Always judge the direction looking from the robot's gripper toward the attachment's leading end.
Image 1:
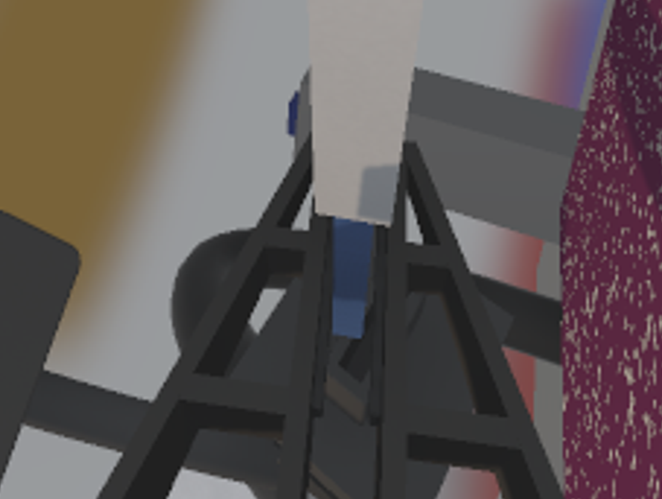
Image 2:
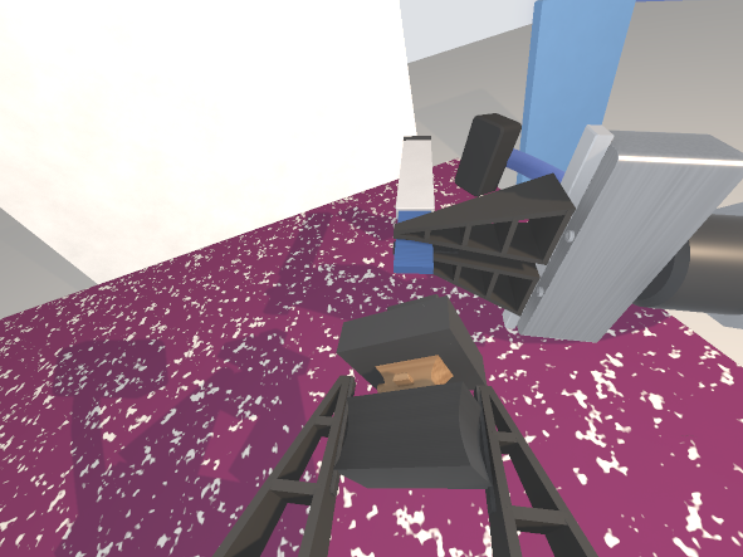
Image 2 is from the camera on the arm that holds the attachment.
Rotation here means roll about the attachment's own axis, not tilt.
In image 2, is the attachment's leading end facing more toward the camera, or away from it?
away
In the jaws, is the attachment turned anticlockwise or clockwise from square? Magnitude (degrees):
anticlockwise, 25.3 degrees
